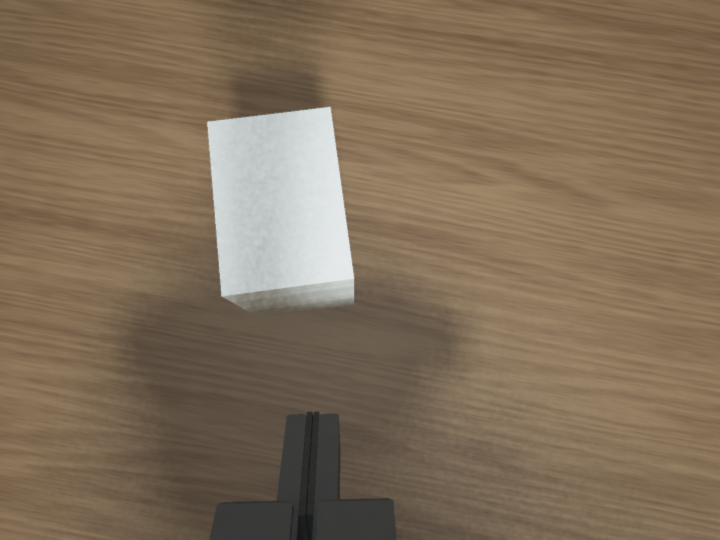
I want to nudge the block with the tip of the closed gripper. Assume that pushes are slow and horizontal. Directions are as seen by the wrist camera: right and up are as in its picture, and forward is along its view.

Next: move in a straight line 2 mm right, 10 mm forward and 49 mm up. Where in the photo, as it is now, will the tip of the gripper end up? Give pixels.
(324, 229)

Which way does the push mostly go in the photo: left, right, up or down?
up

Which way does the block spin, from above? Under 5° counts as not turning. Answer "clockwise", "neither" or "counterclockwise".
counterclockwise

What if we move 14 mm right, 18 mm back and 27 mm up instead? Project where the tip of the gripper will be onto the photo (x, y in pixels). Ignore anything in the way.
(376, 325)
